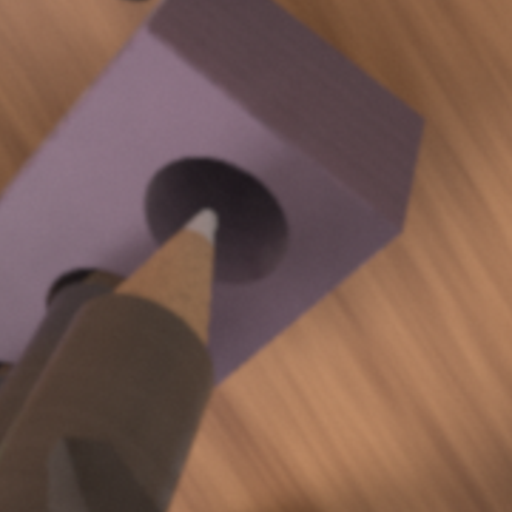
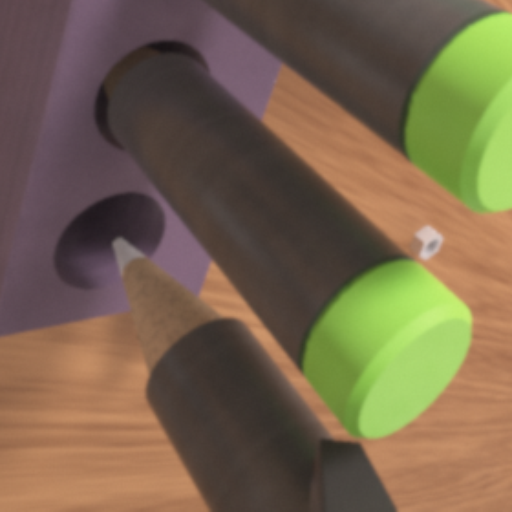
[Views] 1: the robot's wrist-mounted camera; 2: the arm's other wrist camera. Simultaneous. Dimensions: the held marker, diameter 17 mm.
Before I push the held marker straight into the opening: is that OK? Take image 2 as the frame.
Yes. It's lined up and straight, so slide it straight in.
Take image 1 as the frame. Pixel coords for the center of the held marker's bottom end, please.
(208, 215)
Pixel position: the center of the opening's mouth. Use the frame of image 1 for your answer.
(214, 221)
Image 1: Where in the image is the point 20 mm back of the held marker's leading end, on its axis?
(163, 310)
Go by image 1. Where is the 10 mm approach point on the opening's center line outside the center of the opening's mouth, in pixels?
(193, 266)
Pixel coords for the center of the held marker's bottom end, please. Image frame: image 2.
(118, 242)
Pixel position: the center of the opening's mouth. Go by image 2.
(112, 241)
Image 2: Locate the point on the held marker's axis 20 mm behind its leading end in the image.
(172, 324)
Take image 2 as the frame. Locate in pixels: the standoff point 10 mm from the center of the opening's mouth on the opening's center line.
(137, 280)
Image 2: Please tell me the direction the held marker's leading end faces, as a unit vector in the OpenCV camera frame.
[-0.57, -0.45, 0.68]
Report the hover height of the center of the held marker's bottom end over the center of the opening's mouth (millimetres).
0.2
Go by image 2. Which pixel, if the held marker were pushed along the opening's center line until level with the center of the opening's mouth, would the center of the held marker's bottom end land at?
(117, 242)
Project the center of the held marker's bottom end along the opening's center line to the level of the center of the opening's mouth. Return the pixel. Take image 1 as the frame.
(208, 214)
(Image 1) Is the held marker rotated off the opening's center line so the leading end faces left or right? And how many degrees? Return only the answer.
0°
